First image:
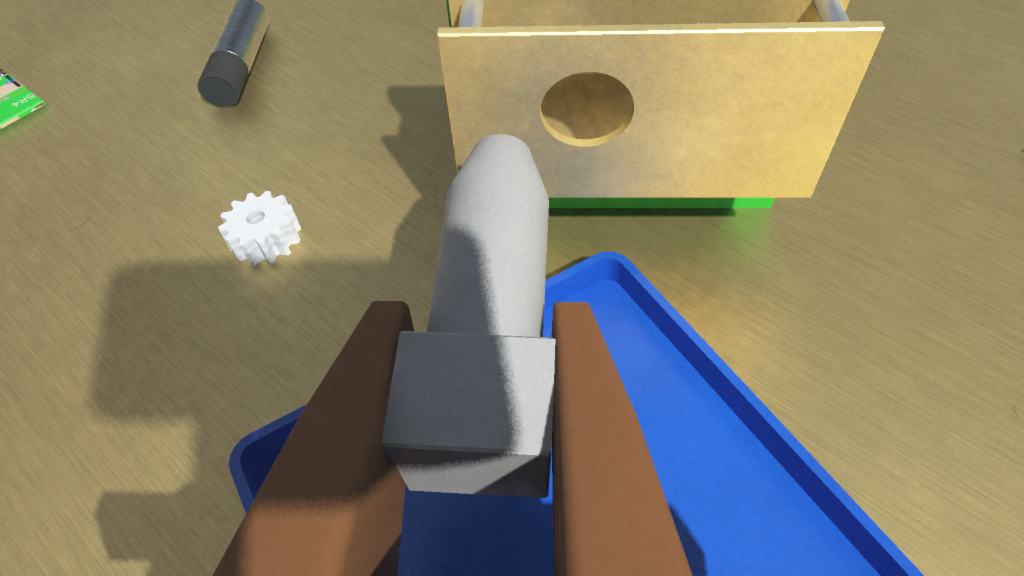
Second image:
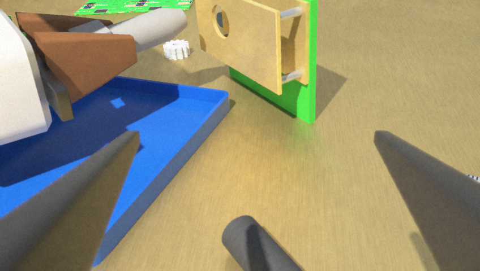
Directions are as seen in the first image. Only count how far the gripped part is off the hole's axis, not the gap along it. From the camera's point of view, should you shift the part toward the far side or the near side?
The far side

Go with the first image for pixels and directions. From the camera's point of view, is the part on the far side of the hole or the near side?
The near side

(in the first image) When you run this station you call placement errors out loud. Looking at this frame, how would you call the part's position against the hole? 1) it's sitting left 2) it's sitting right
1

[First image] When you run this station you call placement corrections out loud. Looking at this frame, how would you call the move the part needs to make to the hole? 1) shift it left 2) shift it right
2

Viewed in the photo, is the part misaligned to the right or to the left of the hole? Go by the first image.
Left

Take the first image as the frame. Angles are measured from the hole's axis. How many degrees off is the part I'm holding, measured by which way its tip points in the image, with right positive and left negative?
2°

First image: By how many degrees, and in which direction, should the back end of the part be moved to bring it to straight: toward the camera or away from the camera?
5°, toward the camera
